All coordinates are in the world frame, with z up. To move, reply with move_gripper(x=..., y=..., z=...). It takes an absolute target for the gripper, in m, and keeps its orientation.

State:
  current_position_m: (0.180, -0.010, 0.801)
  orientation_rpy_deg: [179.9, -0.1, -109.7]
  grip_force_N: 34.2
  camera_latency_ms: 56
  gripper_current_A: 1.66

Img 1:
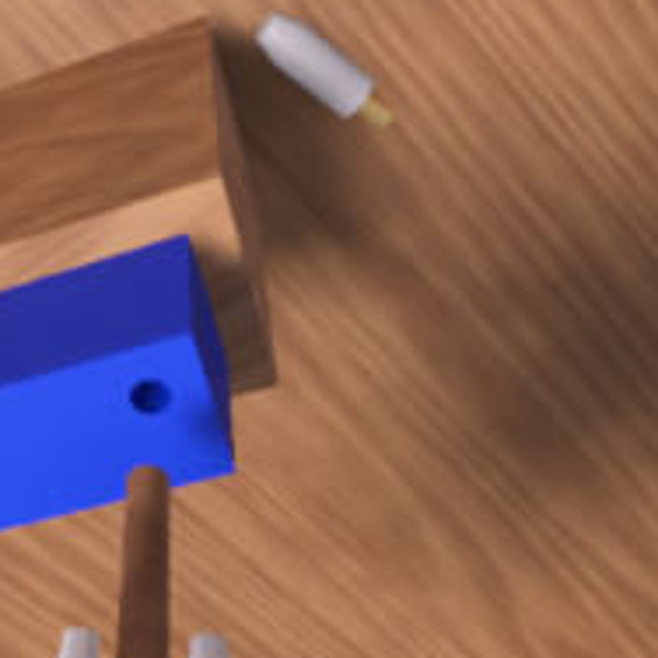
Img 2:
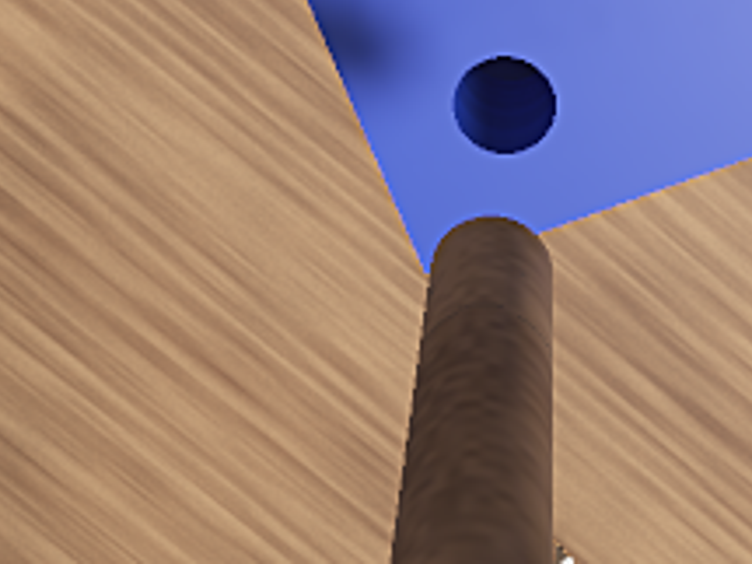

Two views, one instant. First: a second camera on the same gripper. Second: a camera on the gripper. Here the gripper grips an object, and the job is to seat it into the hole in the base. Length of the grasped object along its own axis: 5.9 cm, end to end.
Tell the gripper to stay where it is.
move_gripper(x=0.180, y=-0.010, z=0.801)
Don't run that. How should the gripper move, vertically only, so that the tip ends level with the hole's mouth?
move_gripper(x=0.180, y=-0.010, z=0.776)
